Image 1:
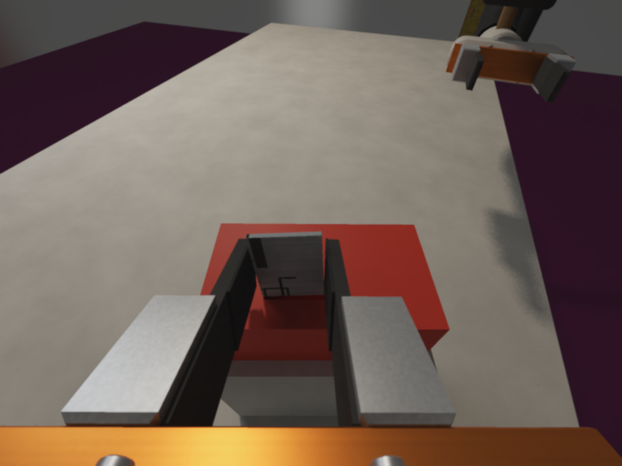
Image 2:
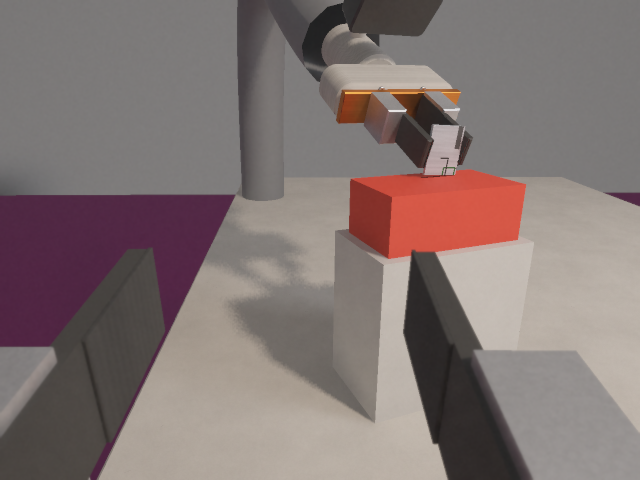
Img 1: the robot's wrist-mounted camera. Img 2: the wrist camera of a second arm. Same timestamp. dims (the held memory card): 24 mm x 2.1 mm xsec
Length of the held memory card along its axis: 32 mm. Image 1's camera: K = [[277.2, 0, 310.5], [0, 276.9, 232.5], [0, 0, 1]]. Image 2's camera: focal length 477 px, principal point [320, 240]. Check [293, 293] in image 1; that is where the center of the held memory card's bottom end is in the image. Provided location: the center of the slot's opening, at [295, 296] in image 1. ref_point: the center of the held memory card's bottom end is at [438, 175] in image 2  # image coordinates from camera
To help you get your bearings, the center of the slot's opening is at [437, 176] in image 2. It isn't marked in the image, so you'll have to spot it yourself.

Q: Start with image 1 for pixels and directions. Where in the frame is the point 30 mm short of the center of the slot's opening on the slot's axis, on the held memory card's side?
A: [292, 249]
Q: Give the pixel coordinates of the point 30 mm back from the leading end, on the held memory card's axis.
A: [284, 239]
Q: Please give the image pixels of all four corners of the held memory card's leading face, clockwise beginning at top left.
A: [263, 292], [324, 290], [324, 294], [262, 296]
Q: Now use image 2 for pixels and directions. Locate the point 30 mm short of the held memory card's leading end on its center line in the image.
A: [448, 128]
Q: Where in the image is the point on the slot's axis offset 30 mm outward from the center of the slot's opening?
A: [441, 129]
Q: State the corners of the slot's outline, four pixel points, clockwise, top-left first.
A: [420, 177], [451, 174], [453, 175], [422, 178]
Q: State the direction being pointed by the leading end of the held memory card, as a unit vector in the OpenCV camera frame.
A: [-0.10, 0.92, 0.38]
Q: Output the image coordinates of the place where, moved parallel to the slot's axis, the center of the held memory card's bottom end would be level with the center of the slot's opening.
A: [438, 176]
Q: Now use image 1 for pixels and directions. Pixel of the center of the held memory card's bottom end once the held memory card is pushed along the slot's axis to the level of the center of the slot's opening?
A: [293, 294]
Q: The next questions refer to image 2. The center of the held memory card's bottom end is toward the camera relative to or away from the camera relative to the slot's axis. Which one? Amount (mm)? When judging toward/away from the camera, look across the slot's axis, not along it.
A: Toward, 0.1 mm
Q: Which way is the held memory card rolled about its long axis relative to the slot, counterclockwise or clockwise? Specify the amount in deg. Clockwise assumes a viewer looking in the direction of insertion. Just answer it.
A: 0°
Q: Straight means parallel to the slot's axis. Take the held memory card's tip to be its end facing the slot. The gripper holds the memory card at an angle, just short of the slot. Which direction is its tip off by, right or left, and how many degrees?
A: Left, 6 degrees
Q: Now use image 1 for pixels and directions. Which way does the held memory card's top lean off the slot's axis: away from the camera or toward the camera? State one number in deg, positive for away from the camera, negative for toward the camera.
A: 5
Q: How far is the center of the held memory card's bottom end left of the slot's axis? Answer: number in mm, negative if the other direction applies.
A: 0.7
